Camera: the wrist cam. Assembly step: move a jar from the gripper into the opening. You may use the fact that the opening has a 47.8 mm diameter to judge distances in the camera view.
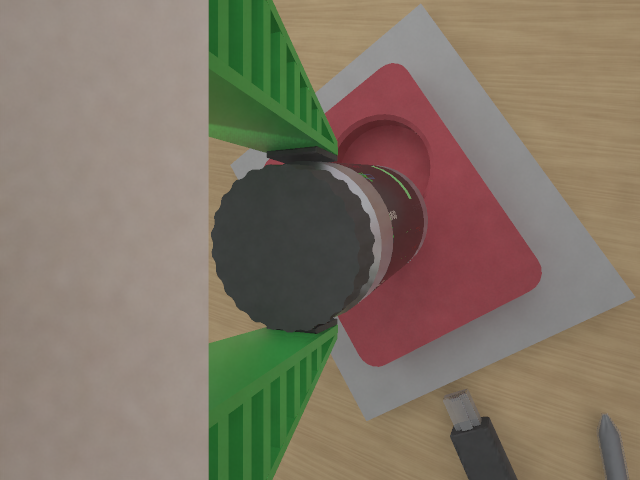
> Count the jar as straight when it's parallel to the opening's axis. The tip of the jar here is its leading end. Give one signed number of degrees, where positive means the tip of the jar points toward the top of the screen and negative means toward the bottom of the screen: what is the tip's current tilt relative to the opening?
7
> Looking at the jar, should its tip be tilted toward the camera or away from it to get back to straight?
toward
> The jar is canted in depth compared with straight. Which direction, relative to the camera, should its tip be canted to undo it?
Toward the camera
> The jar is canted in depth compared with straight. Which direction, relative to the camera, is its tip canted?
Away from the camera
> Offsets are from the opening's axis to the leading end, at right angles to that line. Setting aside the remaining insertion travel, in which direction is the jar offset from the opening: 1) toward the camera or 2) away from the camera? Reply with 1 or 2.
1
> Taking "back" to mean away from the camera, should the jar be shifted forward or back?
back
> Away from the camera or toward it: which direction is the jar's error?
Toward the camera.
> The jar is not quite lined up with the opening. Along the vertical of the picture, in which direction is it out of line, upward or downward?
Downward
